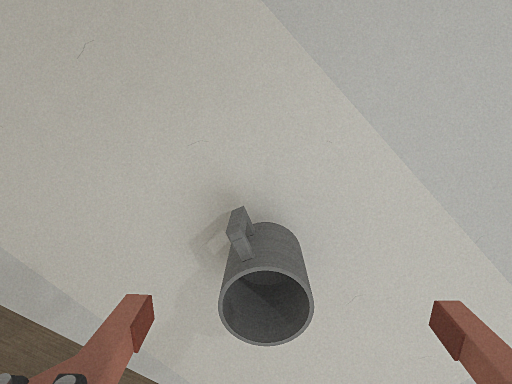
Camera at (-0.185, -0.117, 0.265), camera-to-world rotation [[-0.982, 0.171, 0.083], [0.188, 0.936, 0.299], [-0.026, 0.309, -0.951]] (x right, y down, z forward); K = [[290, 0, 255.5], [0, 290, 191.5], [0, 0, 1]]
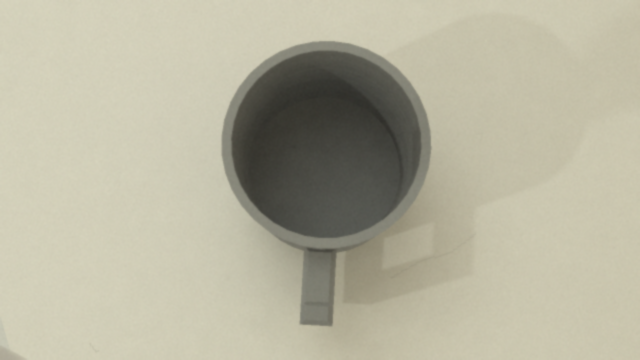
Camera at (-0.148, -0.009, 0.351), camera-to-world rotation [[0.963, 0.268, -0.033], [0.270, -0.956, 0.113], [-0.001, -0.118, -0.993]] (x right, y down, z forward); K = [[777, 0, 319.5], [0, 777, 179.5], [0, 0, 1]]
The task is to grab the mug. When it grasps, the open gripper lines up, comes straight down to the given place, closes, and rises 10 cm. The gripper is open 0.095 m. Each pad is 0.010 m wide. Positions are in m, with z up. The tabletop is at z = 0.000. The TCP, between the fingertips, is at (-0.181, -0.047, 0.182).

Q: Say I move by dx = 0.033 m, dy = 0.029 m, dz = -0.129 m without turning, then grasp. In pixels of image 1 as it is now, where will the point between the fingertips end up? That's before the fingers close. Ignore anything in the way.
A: (241, 233)

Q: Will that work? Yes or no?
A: Yes

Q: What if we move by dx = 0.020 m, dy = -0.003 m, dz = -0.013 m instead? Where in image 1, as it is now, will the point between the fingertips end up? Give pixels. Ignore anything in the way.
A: (235, 287)

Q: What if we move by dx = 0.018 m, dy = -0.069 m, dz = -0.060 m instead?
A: (220, 108)
